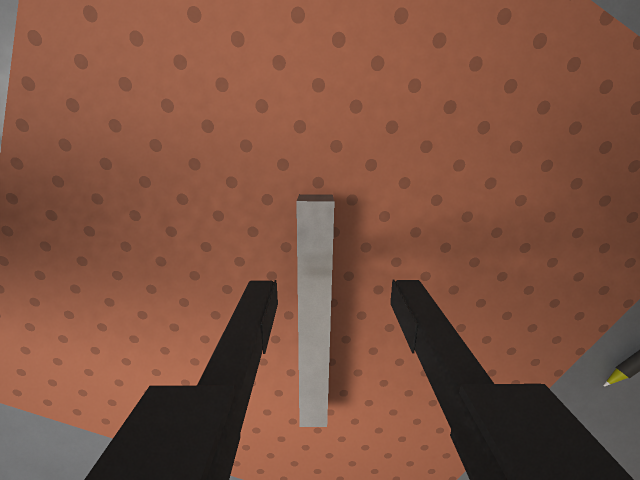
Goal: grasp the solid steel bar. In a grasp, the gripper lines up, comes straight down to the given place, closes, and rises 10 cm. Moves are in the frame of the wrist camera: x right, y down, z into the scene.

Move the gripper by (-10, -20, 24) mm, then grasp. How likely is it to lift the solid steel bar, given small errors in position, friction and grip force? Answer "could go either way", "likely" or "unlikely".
could go either way

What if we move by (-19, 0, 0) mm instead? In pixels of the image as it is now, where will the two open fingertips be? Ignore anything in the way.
(241, 292) and (355, 291)

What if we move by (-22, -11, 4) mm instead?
(237, 271) and (348, 270)

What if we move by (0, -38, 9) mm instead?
(279, 222) and (387, 221)

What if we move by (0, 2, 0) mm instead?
(277, 295) and (391, 294)

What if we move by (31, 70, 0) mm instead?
(335, 422) and (449, 422)

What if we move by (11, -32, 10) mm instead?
(299, 232) and (405, 231)

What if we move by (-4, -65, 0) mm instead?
(270, 170) and (384, 170)
